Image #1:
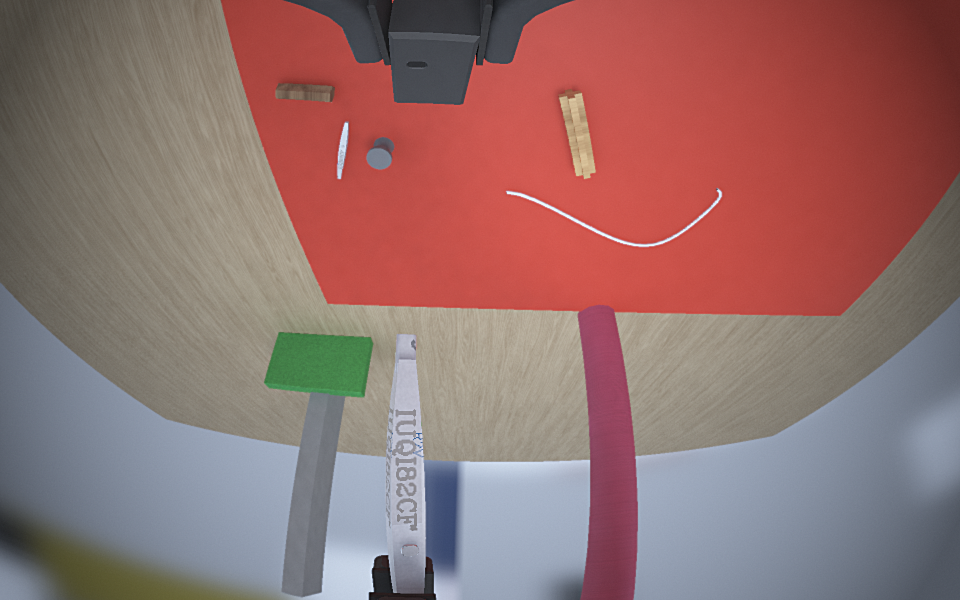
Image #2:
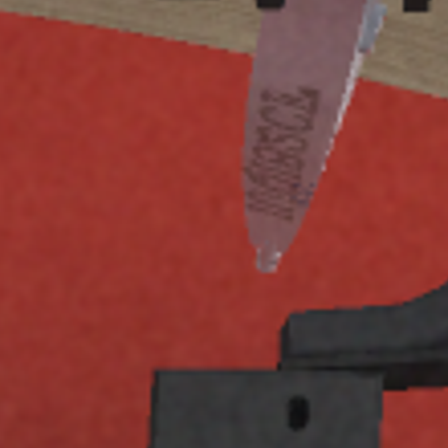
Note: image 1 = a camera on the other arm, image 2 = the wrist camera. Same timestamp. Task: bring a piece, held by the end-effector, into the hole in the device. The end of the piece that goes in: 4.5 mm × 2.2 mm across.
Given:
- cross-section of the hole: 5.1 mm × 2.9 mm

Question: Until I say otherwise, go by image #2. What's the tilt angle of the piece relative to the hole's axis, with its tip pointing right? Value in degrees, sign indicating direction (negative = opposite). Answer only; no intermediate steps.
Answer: -7
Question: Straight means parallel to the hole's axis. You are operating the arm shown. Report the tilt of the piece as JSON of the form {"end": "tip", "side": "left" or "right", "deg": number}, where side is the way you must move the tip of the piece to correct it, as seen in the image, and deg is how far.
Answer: {"end": "tip", "side": "right", "deg": 7}
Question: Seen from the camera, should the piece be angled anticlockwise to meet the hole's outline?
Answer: Yes
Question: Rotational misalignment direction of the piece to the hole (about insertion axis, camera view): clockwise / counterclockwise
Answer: clockwise
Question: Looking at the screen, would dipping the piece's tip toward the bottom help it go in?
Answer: No
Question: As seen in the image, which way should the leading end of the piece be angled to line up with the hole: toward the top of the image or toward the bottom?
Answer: top
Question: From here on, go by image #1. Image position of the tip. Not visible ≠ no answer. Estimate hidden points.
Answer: (406, 334)
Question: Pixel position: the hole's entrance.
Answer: (416, 65)
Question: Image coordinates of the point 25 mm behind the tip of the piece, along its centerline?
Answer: (404, 447)
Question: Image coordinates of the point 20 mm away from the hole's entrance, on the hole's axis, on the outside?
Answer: (411, 132)
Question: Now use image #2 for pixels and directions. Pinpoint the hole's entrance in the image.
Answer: (297, 413)
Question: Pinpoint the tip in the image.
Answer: (269, 254)
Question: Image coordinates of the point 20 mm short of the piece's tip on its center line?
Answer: (286, 172)
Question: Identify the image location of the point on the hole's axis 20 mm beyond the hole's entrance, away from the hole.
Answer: (290, 375)
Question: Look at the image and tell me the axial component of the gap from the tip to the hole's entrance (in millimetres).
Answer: 67.0
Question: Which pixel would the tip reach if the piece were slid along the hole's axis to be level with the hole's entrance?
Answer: (296, 413)
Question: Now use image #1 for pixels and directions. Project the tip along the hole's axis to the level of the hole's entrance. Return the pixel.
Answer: (417, 65)
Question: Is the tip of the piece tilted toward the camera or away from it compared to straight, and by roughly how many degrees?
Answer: Away from the camera, 7°
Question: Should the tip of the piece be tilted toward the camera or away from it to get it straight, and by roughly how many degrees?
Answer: Toward the camera, 7°
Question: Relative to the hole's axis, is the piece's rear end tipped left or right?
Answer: left
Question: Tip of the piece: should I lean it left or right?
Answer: Left.
